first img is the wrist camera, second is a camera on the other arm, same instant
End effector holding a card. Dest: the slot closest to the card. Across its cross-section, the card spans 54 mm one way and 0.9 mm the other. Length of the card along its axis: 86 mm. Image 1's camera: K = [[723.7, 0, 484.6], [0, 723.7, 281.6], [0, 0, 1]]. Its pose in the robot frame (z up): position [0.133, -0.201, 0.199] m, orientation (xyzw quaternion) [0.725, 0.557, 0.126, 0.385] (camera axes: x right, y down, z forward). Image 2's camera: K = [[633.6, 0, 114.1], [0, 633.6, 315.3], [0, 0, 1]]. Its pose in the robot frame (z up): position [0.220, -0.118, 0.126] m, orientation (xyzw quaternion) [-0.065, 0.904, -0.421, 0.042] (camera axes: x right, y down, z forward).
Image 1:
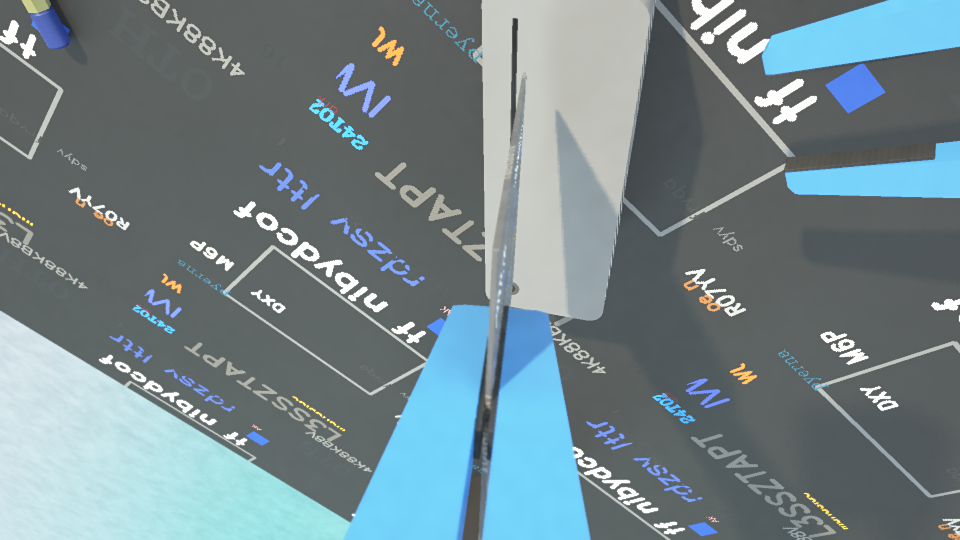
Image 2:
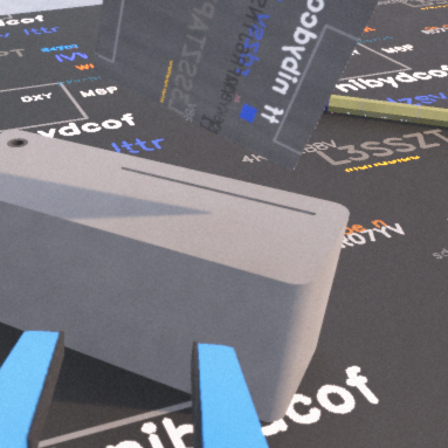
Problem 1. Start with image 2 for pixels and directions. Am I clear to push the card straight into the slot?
Not yet. Swing the card's back end 11.6 deg left and 14.4 deg away from the camera, pivoting on its leading end. Move the card 6.6 mm right and 3.5 mm away from the camera. Then slide it straight in.
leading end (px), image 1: (517, 185)
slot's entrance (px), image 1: (513, 119)
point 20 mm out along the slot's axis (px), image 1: (494, 166)
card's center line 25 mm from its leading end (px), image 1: (511, 230)
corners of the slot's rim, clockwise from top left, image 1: (512, 21), (517, 22), (513, 200), (509, 199)
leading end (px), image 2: (190, 120)
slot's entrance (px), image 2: (211, 189)
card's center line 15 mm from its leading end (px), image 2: (206, 64)
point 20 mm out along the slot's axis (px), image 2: (218, 115)
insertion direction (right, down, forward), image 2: [0.02, 0.77, 0.64]
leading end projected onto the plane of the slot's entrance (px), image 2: (185, 194)
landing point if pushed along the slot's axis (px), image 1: (534, 138)

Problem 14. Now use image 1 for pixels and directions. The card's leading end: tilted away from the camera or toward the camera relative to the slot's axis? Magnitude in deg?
17.9 deg away

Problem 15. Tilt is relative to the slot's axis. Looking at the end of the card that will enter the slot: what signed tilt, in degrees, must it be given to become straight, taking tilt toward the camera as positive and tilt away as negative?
17.9°

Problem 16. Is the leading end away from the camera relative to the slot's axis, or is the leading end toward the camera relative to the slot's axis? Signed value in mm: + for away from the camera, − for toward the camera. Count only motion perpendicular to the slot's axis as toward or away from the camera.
3.2

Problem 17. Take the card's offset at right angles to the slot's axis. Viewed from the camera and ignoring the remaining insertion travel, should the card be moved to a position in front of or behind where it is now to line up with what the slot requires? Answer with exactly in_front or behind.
in_front
